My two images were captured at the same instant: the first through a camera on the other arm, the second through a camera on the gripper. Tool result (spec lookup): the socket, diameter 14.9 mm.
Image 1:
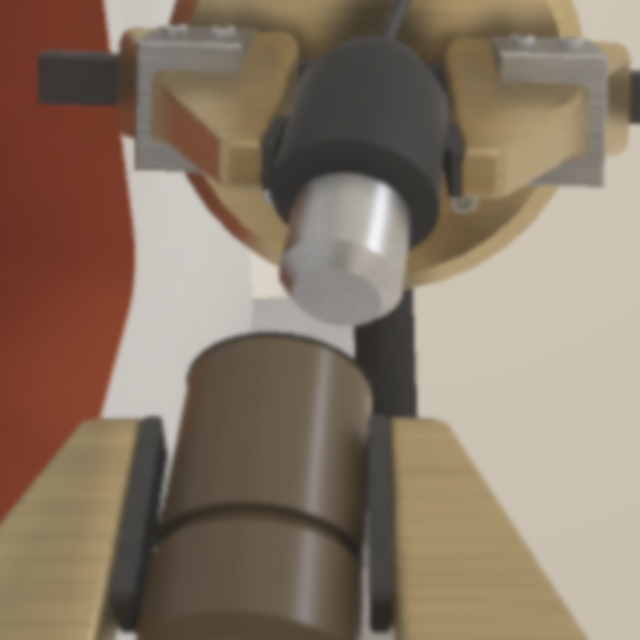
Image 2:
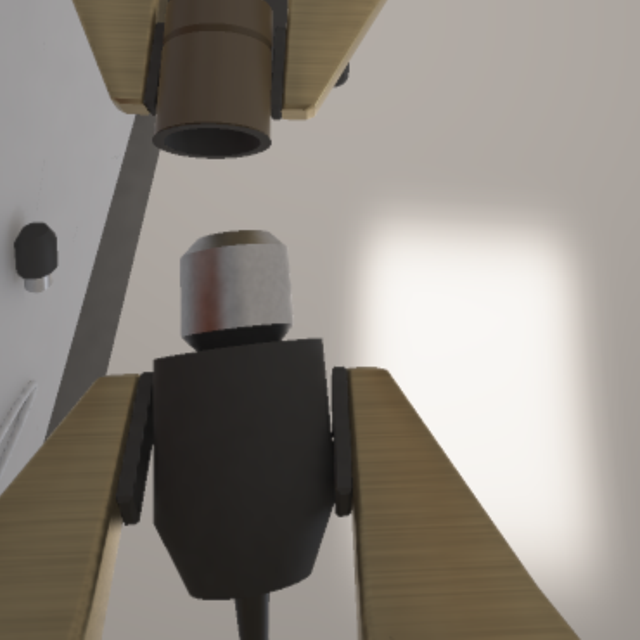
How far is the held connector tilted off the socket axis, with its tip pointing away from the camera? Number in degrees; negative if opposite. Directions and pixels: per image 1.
1
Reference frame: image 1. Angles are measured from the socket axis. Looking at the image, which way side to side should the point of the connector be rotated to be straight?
Right
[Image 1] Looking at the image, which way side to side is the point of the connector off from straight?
Left
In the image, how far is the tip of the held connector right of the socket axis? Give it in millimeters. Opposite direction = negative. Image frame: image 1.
5
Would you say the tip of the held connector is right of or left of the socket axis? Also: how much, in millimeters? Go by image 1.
5 mm right
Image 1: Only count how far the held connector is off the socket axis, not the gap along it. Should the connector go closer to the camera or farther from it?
Closer
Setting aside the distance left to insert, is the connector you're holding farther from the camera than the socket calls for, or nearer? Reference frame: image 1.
Farther
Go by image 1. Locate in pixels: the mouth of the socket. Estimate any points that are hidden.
x=279, y=390
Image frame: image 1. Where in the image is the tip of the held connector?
x=336, y=297
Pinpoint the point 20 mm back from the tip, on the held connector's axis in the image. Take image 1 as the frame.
x=360, y=165
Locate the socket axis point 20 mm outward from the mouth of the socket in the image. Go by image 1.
x=299, y=225
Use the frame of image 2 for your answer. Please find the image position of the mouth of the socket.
x=212, y=142
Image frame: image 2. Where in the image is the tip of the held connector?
x=233, y=237
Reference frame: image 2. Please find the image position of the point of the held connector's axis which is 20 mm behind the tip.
x=242, y=401
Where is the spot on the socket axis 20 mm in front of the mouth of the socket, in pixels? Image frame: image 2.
x=204, y=278
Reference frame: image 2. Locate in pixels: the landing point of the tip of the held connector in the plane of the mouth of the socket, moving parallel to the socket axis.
x=238, y=129
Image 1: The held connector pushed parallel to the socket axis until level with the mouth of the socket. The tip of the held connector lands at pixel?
x=326, y=431
